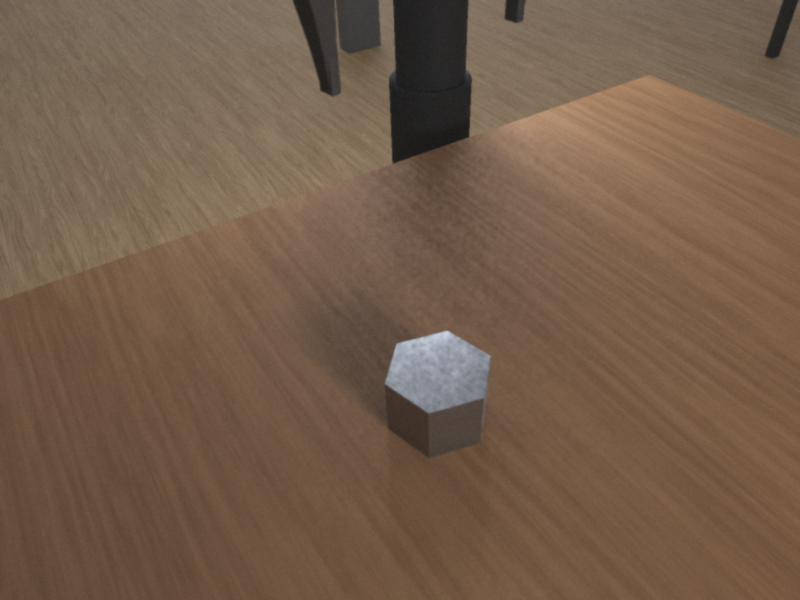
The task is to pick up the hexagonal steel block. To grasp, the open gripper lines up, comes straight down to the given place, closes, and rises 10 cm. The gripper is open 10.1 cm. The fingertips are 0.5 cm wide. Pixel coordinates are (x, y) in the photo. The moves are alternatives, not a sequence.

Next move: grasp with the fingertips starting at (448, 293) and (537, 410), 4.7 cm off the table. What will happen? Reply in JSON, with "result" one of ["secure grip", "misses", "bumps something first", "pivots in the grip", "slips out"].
{"result": "misses"}

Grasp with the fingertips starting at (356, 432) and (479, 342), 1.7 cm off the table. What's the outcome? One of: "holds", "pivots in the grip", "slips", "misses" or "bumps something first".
holds
